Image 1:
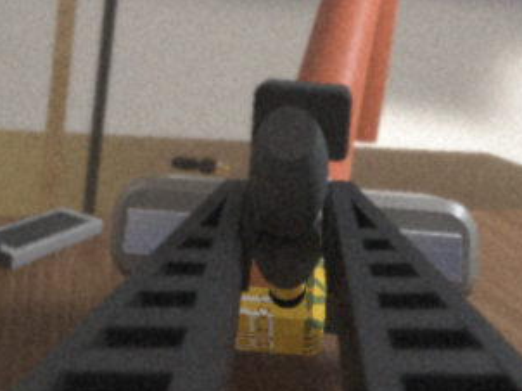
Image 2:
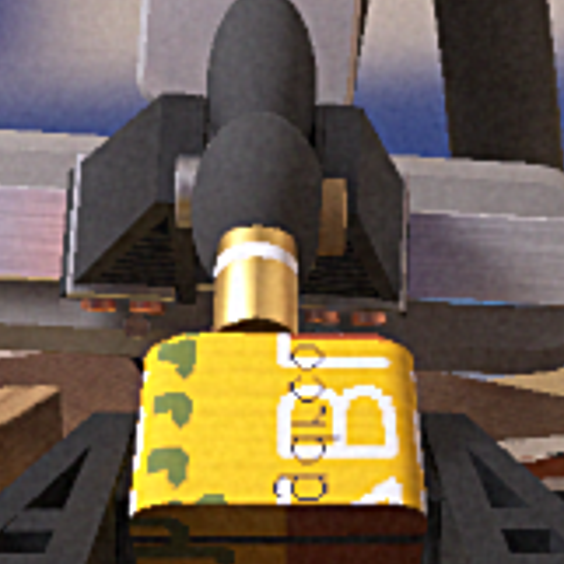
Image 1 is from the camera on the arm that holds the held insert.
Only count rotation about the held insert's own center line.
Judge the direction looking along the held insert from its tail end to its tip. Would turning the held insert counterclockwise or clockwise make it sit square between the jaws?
counterclockwise

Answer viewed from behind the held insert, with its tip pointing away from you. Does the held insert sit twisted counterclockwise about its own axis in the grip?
no
